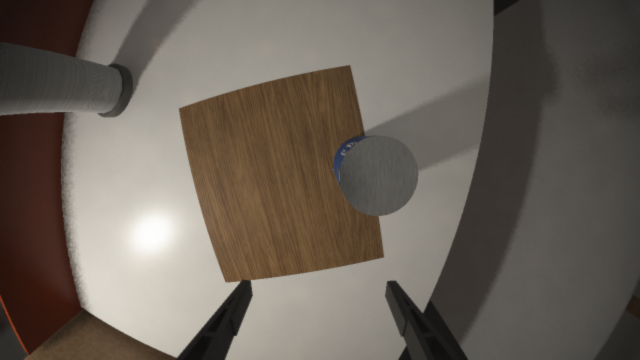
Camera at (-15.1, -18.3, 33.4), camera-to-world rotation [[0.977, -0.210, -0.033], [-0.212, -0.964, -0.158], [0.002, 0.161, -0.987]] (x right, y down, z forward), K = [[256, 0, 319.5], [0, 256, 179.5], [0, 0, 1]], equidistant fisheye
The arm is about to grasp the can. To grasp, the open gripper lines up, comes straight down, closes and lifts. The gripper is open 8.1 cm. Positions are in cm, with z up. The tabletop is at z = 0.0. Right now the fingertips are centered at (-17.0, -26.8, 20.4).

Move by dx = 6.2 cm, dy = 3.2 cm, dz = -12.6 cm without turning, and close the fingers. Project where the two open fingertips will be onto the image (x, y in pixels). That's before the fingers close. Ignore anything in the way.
(332, 181) and (408, 181)

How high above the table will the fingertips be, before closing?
7.8 cm

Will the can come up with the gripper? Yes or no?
Yes
